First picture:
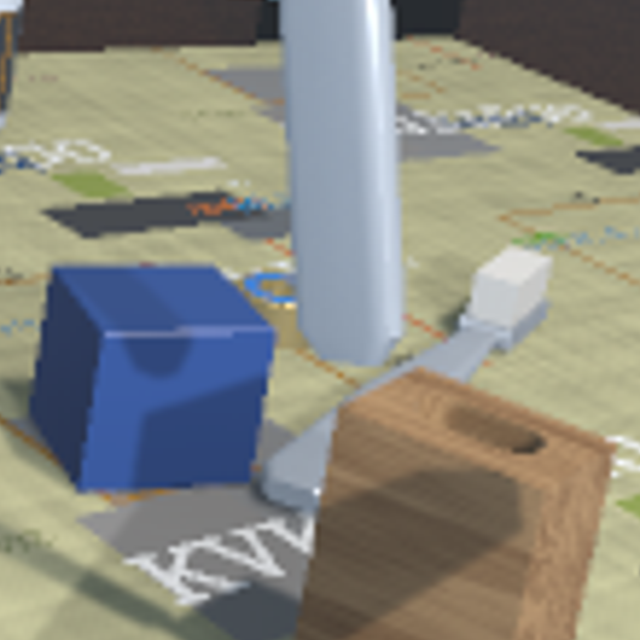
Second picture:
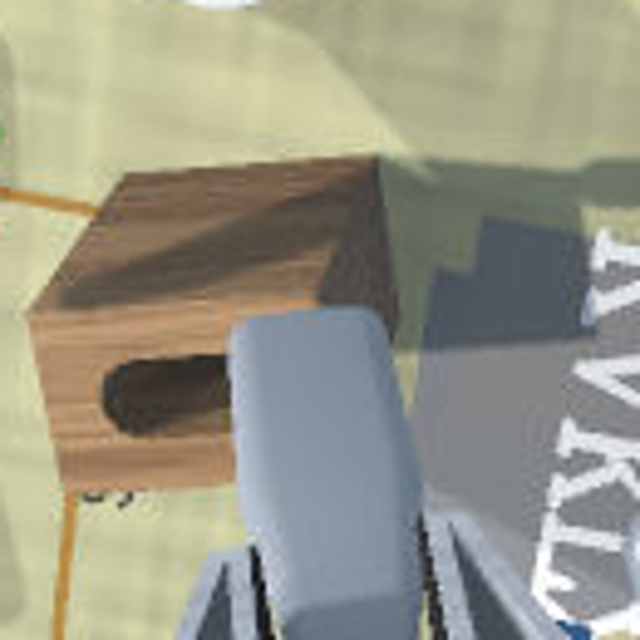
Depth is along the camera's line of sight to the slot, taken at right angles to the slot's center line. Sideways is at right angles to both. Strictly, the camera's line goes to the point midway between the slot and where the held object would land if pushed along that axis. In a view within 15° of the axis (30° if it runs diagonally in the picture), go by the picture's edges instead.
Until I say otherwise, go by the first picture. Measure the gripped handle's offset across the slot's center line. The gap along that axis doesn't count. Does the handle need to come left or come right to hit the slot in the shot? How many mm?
Right, 17.0 mm
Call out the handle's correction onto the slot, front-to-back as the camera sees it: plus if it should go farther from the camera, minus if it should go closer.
+1.6 mm
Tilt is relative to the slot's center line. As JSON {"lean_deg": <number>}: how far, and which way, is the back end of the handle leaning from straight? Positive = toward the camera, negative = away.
{"lean_deg": -3}
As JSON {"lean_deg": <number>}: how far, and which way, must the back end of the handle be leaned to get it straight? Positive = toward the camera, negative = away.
{"lean_deg": 3}
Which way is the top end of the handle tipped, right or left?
It's tipped left.
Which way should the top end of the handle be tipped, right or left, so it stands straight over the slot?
It should be tipped right.
